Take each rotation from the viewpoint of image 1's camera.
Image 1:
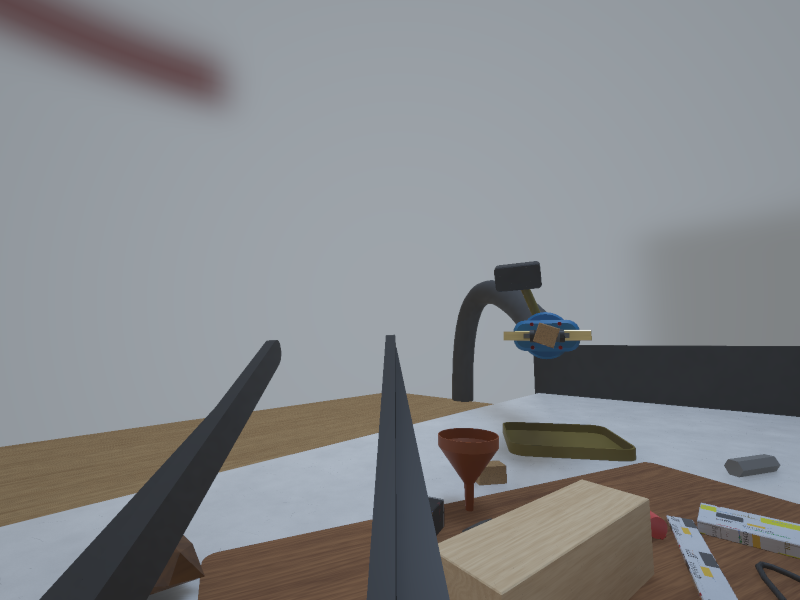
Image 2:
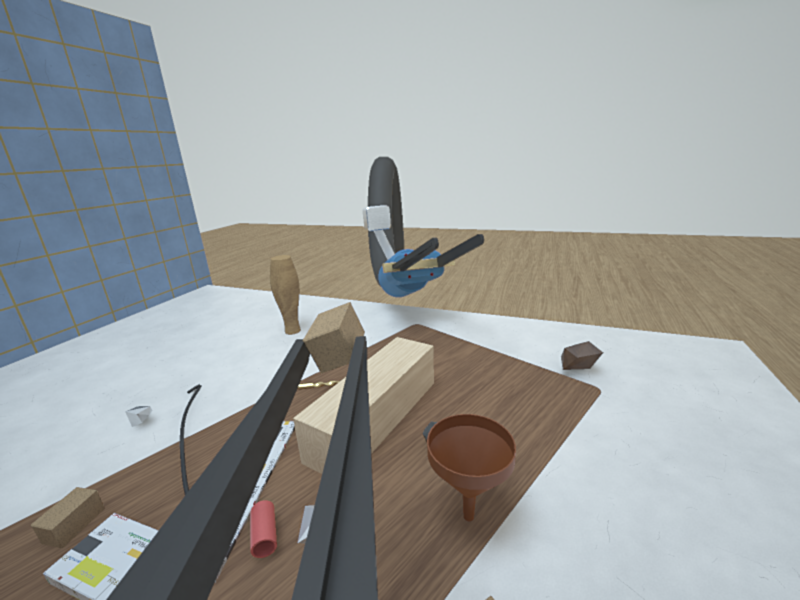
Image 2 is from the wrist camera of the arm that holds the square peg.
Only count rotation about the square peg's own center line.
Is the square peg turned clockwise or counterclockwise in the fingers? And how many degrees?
clockwise, 20°
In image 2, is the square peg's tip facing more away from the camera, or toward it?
away
